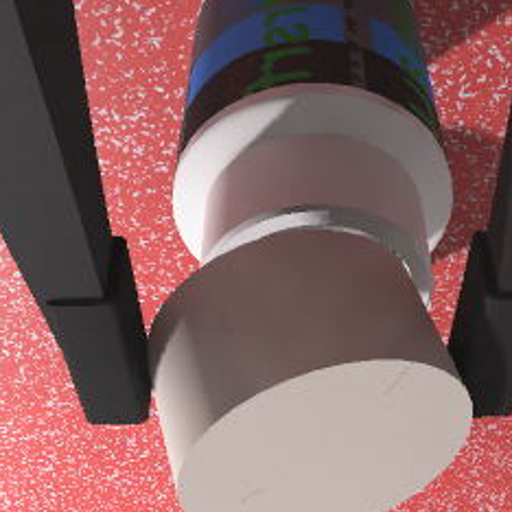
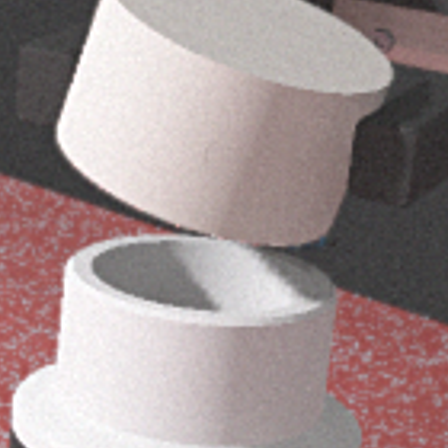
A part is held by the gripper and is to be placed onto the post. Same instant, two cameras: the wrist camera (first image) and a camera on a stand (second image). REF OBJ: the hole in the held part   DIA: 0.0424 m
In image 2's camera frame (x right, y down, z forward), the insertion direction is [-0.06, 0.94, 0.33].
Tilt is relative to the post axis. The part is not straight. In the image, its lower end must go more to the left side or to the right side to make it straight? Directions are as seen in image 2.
right
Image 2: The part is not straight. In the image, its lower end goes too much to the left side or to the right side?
left
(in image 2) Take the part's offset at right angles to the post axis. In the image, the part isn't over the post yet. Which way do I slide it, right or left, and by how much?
Right, 2.8 mm
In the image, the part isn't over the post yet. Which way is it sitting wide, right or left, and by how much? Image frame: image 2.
Left, 2.8 mm
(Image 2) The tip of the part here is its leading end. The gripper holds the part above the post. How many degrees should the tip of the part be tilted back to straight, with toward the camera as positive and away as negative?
+6°
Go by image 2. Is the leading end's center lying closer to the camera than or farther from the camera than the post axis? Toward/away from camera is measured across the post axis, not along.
farther
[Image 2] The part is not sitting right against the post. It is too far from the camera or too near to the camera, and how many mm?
Too far from the camera, by 7.9 mm.
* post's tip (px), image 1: (316, 295)
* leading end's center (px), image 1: (282, 333)
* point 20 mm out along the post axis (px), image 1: (319, 386)
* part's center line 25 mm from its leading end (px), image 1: (327, 459)
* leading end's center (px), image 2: (194, 174)
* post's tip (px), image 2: (201, 274)
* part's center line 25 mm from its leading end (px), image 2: (249, 28)
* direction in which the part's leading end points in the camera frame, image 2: [-0.28, 0.85, 0.45]
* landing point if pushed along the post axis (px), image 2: (185, 257)
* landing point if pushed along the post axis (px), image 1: (282, 272)
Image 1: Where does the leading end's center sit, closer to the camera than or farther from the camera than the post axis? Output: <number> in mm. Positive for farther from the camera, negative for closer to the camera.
-6.1
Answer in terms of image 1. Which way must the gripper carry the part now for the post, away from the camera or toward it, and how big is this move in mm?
Away from the camera, 6.1 mm.
